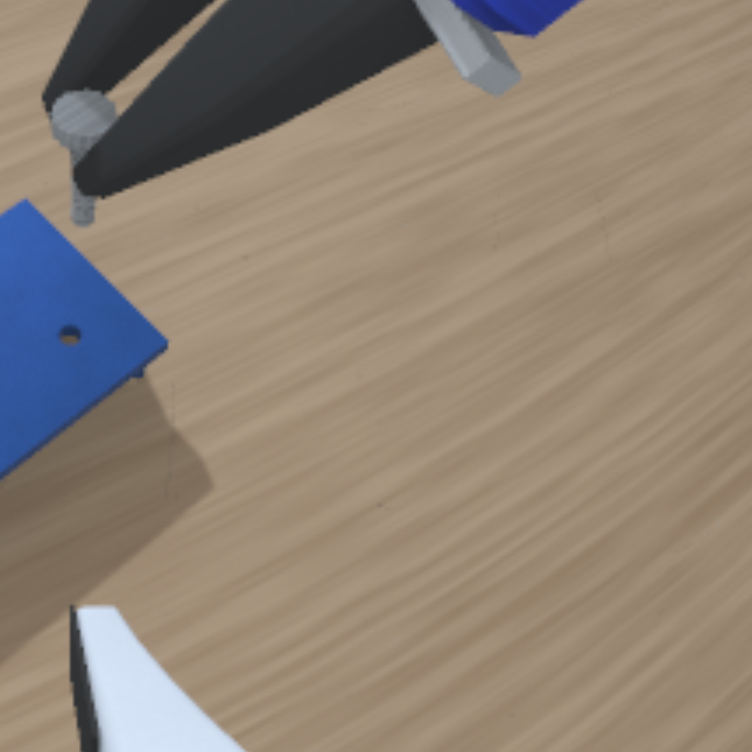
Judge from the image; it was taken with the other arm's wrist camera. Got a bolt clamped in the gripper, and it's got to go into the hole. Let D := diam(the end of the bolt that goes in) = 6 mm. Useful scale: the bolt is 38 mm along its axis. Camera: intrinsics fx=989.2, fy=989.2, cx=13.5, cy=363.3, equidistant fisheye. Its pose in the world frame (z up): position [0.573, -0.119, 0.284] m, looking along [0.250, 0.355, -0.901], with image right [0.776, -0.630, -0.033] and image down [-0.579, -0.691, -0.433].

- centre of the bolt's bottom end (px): [82, 218]
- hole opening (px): [70, 335]
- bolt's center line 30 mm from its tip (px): [83, 136]
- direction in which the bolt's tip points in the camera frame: [0.05, 0.48, 0.88]
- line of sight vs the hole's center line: 27.3°
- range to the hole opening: 29.4 cm
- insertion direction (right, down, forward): [0.03, 0.43, 0.90]
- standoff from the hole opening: 60.7 mm
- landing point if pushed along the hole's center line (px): [77, 332]
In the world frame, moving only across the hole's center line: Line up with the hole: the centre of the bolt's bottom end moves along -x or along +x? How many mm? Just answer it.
-x, 2.1 mm
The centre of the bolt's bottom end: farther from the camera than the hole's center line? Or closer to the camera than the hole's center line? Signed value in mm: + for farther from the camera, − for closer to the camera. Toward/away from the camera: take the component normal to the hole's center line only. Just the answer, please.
0.9
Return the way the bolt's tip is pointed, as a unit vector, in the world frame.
[-0.02, -0.05, -1.00]
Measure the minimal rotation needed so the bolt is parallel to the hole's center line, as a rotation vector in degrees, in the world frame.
[3, -1, 0]
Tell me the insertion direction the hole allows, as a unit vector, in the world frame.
[0.00, 0.00, -1.00]
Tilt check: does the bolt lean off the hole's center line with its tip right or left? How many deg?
right, 1.1°
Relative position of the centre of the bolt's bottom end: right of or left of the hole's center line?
right
